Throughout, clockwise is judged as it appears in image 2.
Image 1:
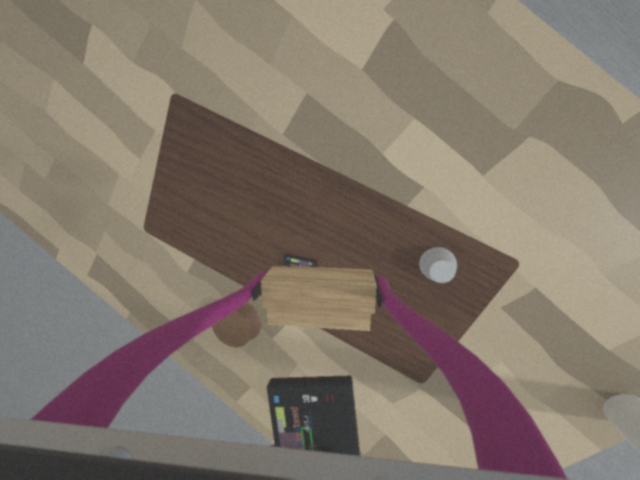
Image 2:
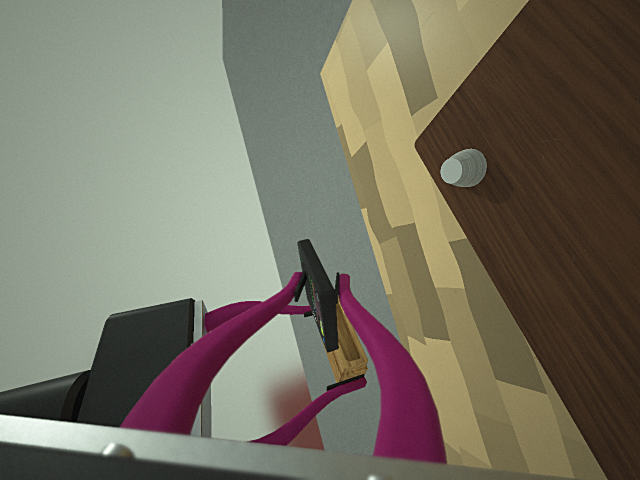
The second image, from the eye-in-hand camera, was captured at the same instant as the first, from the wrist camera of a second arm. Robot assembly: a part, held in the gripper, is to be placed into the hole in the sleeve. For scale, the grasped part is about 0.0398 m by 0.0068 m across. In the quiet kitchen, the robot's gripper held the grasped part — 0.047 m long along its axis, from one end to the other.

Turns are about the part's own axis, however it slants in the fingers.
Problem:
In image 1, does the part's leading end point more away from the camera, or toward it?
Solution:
toward
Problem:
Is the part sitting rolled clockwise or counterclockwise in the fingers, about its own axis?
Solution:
counterclockwise
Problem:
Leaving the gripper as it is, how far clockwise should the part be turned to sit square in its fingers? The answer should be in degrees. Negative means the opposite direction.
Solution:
+24
